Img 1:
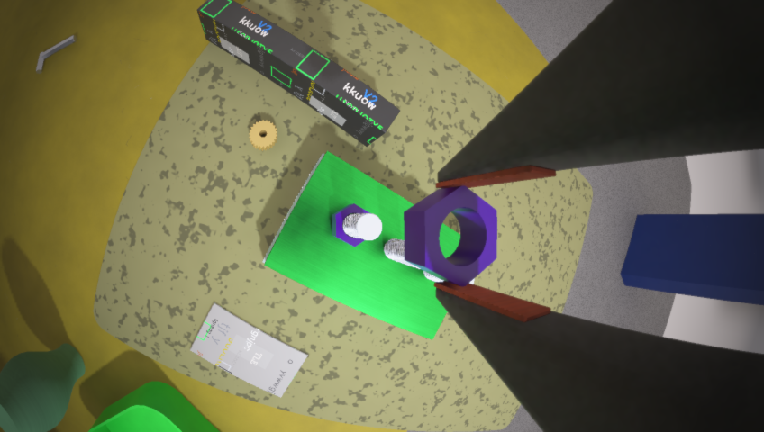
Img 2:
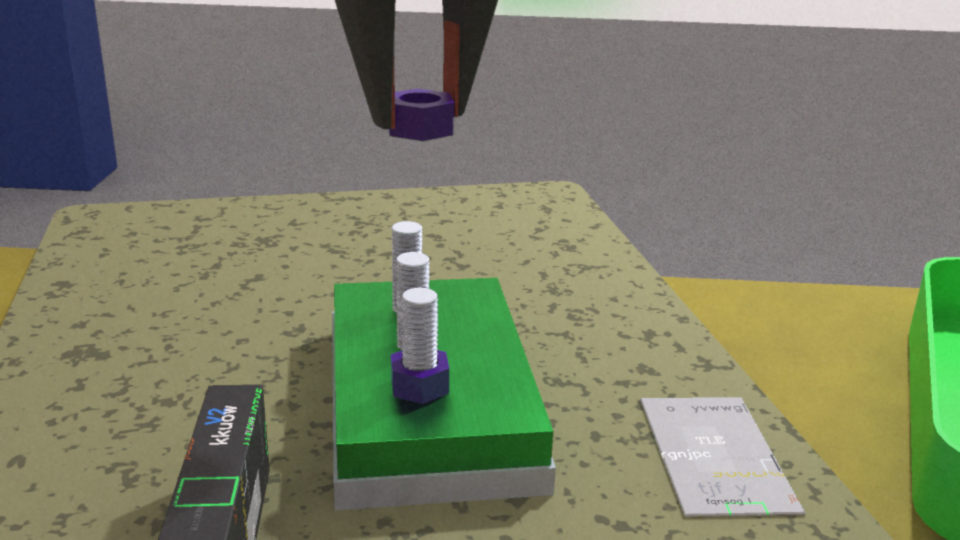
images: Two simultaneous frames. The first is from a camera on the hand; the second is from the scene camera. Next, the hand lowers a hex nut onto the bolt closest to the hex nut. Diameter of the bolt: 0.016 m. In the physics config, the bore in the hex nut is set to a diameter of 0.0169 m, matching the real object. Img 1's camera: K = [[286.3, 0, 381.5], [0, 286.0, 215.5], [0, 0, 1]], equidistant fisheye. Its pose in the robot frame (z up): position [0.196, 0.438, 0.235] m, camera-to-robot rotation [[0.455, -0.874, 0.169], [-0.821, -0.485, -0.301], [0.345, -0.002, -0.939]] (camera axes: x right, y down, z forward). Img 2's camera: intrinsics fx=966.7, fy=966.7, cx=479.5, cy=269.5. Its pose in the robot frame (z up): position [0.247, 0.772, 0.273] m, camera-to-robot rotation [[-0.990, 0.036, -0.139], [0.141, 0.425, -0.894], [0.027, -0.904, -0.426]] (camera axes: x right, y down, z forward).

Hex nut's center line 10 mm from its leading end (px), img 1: (457, 236)
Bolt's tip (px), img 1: (369, 227)
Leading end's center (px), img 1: (439, 234)
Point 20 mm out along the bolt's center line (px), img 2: (419, 253)
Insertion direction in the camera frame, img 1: [-0.35, 0.00, 0.94]
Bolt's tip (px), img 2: (419, 295)
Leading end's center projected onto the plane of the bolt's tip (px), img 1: (369, 226)
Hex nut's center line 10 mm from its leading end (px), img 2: (420, 106)
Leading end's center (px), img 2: (420, 130)
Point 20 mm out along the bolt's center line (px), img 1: (381, 228)
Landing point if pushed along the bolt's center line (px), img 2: (419, 295)
